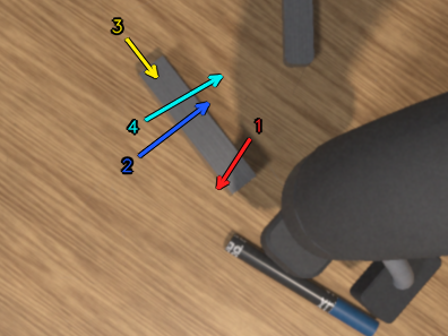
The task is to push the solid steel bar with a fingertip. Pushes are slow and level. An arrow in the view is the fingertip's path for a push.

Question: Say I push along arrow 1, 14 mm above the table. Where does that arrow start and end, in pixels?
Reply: From (249, 139) to (218, 187)

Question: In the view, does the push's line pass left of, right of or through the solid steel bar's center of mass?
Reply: Right of it

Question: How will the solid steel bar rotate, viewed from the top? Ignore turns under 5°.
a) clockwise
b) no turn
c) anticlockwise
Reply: a
